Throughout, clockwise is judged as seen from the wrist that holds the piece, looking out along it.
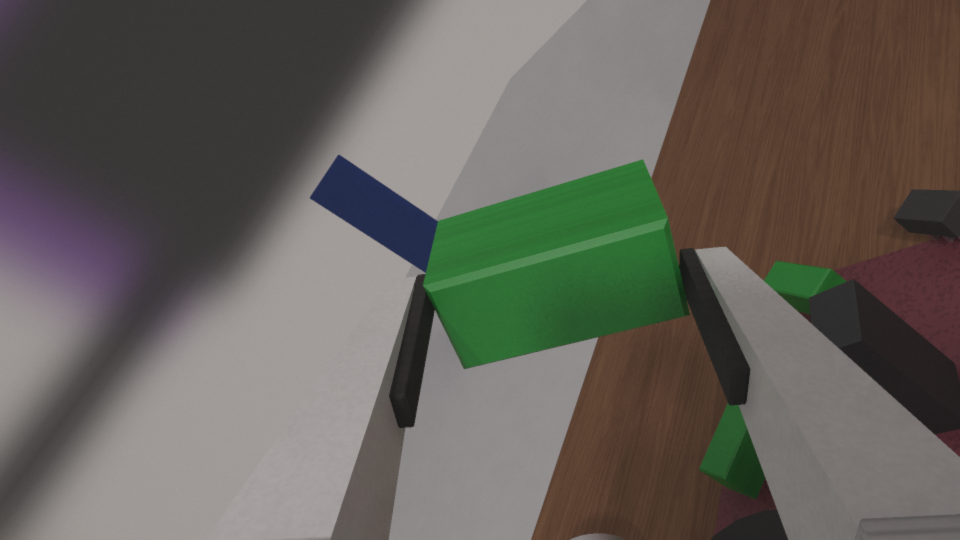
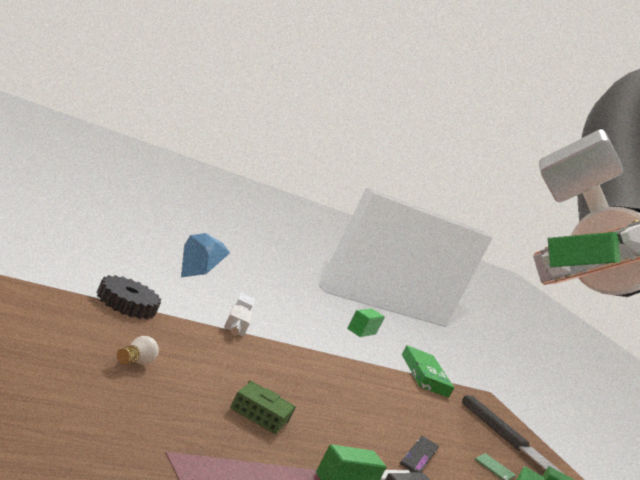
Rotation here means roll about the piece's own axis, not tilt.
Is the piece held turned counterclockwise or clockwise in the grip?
Counterclockwise
